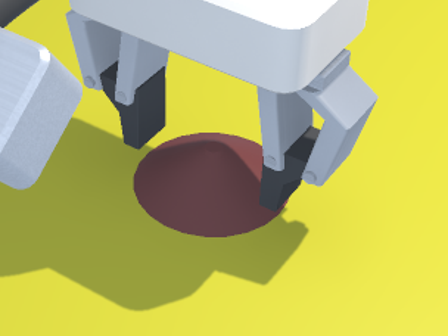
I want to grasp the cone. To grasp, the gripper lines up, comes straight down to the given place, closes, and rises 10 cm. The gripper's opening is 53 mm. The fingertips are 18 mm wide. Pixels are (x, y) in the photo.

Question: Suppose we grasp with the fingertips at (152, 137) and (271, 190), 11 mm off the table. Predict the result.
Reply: It slips out of the fingers as they lift.
